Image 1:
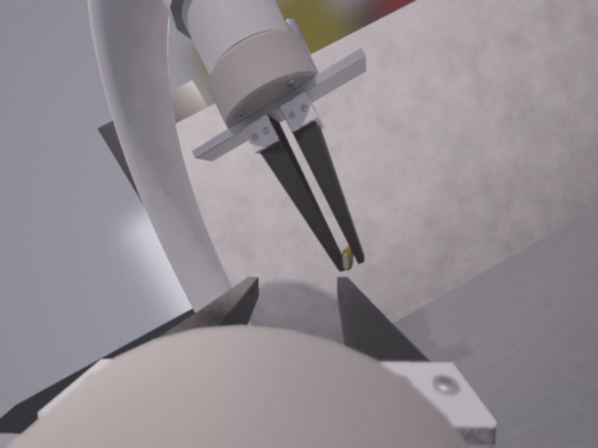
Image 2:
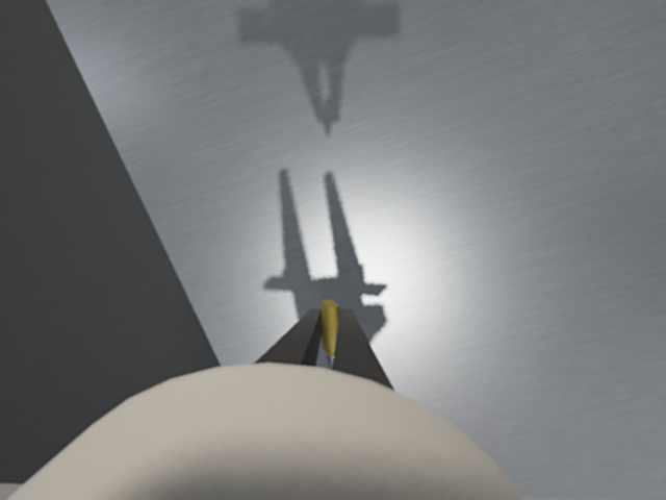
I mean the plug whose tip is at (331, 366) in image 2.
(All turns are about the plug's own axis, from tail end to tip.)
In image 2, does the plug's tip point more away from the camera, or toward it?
away
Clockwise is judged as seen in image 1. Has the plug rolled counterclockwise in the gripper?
no
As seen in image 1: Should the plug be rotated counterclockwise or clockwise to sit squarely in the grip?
counterclockwise
